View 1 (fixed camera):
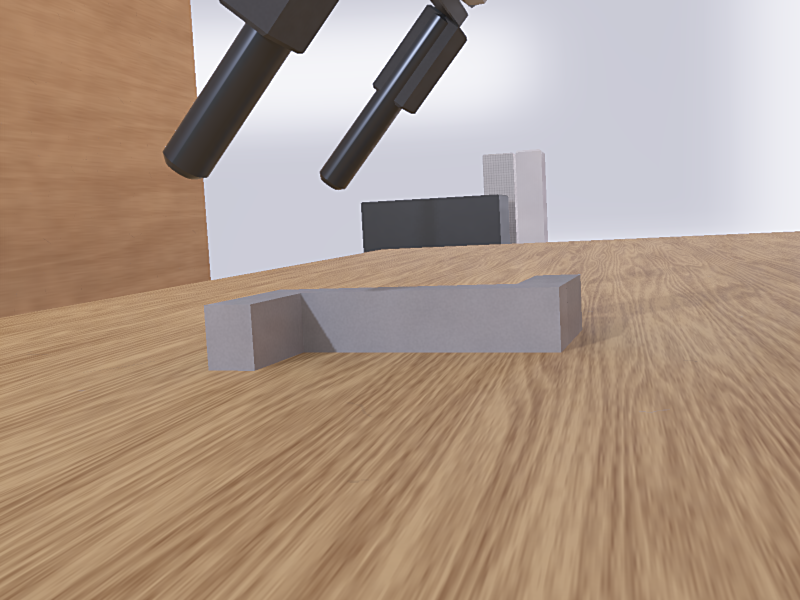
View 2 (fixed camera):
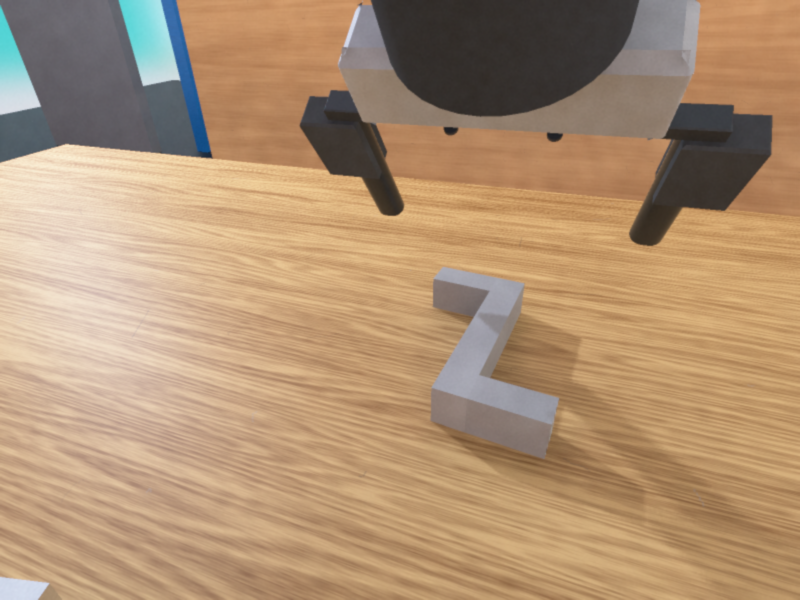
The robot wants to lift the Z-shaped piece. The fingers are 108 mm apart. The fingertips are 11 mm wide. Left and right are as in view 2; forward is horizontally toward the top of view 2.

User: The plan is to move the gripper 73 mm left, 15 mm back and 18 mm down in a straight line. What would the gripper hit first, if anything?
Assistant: Nothing
